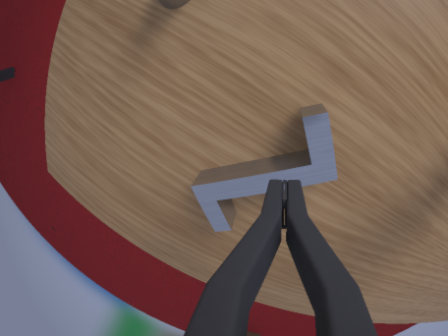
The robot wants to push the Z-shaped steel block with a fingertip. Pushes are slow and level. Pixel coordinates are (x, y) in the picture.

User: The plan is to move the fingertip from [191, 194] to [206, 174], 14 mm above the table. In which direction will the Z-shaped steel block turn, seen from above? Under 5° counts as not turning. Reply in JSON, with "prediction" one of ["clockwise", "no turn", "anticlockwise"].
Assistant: {"prediction": "clockwise"}
